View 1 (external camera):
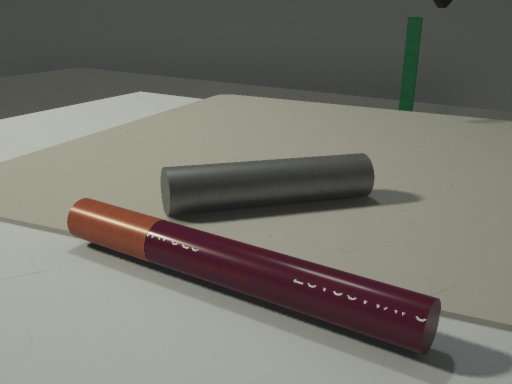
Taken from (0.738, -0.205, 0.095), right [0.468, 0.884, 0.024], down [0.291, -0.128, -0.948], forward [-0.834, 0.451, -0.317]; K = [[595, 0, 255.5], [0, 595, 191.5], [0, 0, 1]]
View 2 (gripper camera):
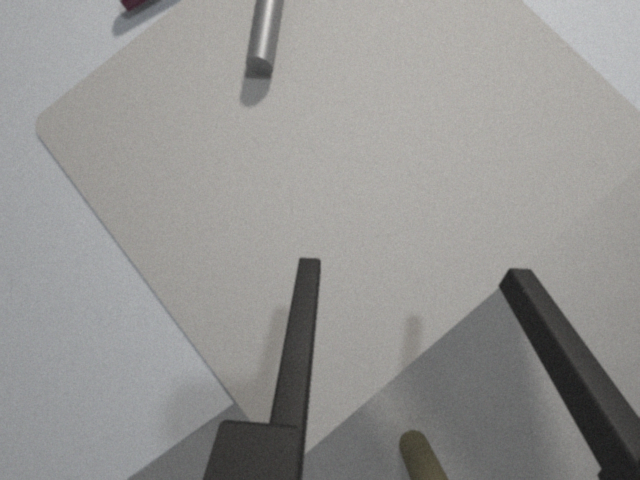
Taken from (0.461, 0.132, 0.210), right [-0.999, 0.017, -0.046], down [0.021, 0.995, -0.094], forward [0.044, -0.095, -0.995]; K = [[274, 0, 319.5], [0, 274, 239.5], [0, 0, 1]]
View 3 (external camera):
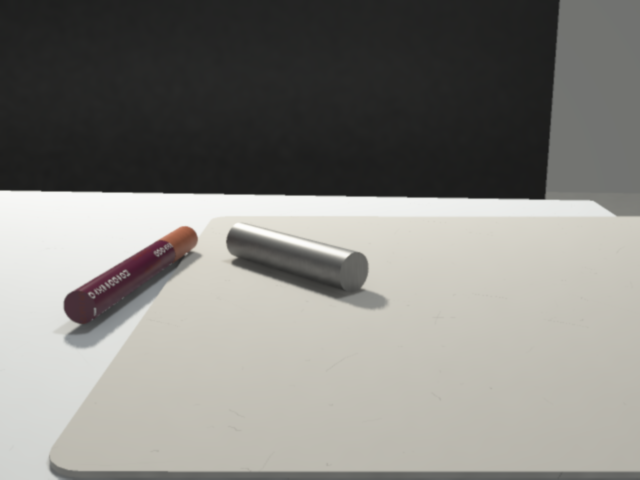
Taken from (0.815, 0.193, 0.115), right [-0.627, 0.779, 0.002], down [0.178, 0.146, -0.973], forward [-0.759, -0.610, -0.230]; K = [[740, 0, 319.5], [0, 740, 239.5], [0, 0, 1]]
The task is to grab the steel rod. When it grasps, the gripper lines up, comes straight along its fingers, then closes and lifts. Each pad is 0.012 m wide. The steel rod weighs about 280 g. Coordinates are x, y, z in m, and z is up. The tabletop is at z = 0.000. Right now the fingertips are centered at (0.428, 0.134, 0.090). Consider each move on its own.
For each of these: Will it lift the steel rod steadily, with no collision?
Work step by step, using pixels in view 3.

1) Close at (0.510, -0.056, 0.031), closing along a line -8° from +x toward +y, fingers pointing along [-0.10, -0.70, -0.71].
Open fingertips: (260, 234) and (363, 214)
Their height above the table: 0.031 m
Way in: clear.
Between the pads: nothing. They close 0.008 m to the side of it.
Answer: No

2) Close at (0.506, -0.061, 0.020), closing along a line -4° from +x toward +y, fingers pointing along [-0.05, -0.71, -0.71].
Open fingertips: (261, 253) and (355, 230)
Their height above the table: 0.020 m
Way in: clear.
The fingers overlap it by 0.008 m from their tips.
They meet a corner or a slope.
That's too steep for friction to hold.
Answer: No
